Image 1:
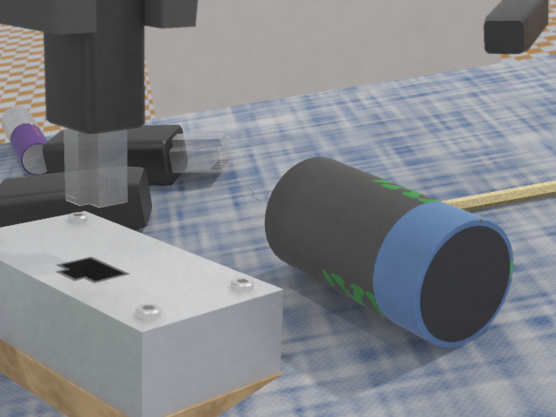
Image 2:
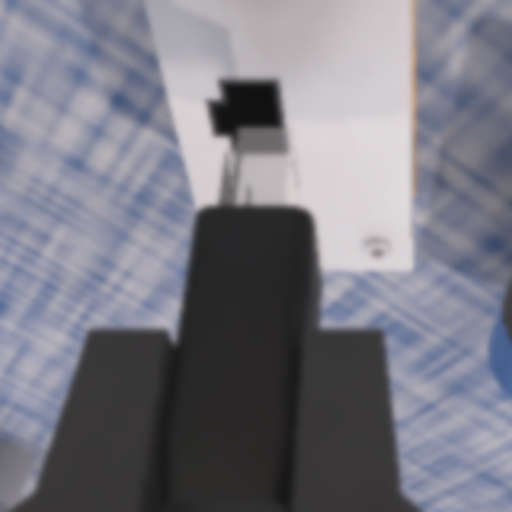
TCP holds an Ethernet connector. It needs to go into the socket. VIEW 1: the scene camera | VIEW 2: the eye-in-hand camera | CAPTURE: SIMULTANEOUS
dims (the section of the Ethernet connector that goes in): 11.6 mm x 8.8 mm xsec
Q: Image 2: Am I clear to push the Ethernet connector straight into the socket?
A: No. Shift the Ethernet connector 2.8 mm to the left and 4.6 mm away from the viewer. Then push it straight in.
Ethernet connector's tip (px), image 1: (96, 199)
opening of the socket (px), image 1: (92, 269)
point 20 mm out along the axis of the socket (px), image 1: (91, 170)
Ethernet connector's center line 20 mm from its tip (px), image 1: (94, 98)
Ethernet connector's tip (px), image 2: (271, 162)
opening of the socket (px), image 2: (254, 118)
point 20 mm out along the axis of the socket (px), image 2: (242, 225)
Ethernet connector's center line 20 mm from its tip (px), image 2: (258, 281)
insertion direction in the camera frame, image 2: [0.00, -0.85, 0.52]
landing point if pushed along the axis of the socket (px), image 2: (278, 95)
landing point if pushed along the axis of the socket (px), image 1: (97, 260)
